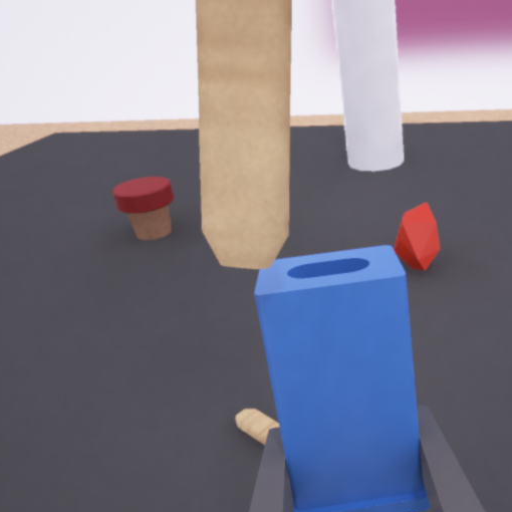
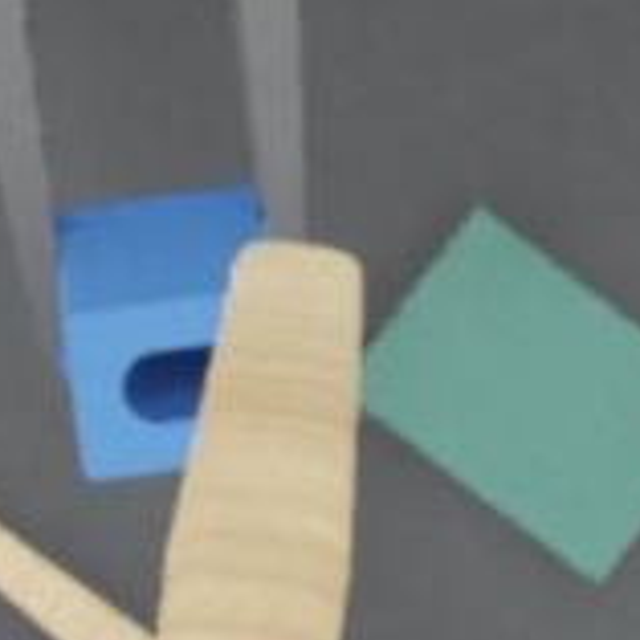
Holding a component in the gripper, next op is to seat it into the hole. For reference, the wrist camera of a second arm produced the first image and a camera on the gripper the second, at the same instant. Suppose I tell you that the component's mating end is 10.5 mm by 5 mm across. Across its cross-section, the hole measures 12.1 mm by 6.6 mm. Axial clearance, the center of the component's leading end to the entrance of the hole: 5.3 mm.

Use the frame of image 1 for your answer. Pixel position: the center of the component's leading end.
(245, 264)

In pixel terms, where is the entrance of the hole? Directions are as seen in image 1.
(328, 267)

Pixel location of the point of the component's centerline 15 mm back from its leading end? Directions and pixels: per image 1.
(244, 138)

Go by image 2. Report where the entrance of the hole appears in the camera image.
(191, 383)

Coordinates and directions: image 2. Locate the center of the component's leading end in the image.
(299, 262)

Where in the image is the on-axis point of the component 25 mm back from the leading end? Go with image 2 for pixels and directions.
(286, 360)

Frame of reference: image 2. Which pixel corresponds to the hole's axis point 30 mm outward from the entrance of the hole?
(221, 491)

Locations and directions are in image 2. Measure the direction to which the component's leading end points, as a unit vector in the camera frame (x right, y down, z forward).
[0.07, -0.32, 0.95]

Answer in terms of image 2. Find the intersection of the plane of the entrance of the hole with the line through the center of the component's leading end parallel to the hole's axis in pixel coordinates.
(292, 248)

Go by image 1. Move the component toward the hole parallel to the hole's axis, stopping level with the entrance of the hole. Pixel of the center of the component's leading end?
(253, 304)

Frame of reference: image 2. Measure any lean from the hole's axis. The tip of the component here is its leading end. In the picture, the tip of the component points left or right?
right

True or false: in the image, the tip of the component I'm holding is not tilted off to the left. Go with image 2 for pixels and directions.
True

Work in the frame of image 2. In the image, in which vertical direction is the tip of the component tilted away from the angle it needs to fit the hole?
Up

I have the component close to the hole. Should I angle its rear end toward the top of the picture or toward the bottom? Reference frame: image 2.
Top

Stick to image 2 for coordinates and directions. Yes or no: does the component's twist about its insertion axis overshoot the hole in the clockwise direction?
Yes

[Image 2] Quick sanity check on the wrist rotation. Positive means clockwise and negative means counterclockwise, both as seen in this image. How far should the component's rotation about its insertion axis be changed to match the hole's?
-13°

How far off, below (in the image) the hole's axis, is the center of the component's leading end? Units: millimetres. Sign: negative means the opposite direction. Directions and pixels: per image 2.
-12

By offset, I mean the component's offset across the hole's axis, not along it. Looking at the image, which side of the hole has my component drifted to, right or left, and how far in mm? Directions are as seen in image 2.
Right, 9 mm

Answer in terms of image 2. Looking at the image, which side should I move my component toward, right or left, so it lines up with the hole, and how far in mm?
Left, 9 mm

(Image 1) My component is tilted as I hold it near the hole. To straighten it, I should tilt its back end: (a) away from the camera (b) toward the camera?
b

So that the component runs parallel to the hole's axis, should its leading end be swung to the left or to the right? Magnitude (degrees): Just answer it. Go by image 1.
10° right

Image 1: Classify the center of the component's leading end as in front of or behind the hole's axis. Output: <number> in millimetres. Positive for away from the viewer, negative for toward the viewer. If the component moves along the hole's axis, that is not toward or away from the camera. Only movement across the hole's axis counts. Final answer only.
-10

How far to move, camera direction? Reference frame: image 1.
10 mm away from the camera.
